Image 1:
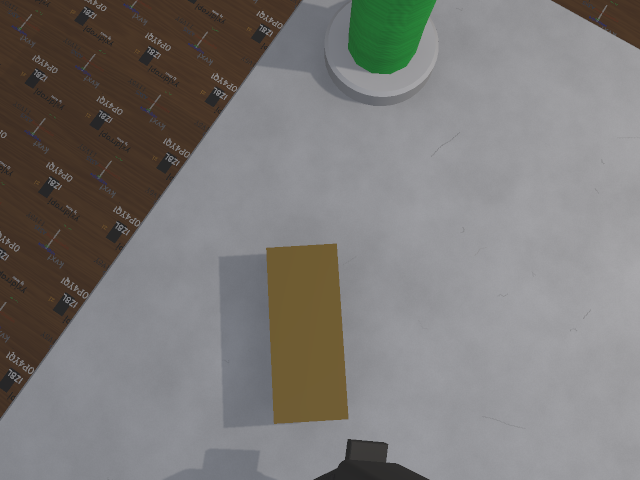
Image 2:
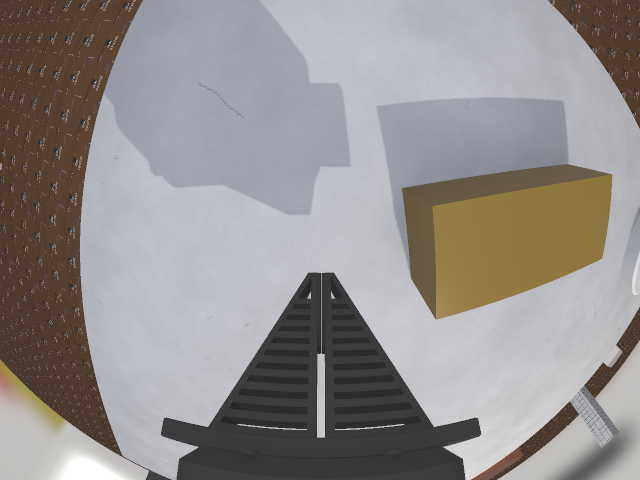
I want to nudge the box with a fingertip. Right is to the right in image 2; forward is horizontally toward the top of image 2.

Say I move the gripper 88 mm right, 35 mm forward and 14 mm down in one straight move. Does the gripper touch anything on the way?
Yes

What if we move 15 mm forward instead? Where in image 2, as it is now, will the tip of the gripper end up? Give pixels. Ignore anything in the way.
[321, 243]

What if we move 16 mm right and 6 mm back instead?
[359, 291]

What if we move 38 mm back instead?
[320, 347]

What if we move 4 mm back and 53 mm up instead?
[321, 388]

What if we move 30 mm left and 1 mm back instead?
[248, 279]

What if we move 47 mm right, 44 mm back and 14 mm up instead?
[419, 371]

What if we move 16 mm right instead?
[359, 278]
